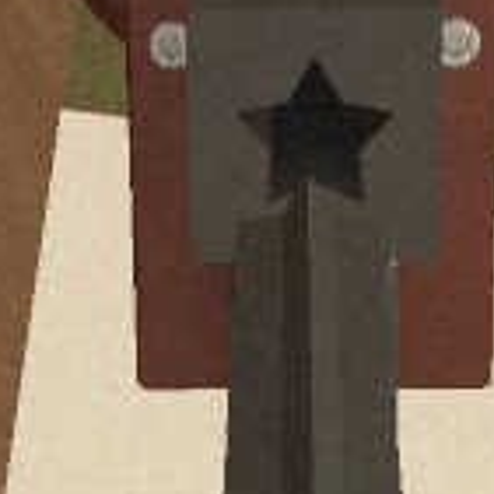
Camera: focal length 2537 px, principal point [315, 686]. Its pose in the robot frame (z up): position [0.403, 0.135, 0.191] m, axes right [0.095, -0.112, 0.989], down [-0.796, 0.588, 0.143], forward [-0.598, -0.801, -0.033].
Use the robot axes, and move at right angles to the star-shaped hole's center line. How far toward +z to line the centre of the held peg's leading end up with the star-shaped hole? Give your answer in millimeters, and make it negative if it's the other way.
0

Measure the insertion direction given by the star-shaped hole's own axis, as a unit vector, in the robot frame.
[-0.10, -0.99, -0.11]

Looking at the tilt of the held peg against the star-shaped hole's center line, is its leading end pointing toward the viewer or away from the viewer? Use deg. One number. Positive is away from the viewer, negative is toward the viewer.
0

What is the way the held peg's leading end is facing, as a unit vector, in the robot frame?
[-0.09, -0.99, -0.11]

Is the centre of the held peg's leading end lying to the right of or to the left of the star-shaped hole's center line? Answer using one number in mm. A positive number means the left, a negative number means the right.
0

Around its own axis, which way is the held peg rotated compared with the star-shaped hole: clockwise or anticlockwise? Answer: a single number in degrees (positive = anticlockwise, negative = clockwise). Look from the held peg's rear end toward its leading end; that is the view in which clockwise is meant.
0

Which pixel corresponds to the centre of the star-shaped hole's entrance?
[315, 138]

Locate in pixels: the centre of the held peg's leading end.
[308, 244]

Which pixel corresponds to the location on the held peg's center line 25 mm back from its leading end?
[311, 445]

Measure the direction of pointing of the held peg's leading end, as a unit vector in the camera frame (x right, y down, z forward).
[-0.01, -0.52, 0.85]

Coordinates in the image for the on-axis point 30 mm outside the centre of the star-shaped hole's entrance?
[317, 338]

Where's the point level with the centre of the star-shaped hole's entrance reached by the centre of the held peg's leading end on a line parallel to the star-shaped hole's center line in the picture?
[307, 147]

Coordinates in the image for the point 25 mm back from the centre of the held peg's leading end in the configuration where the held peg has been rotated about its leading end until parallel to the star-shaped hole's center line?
[308, 442]

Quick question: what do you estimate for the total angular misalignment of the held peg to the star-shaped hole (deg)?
0°
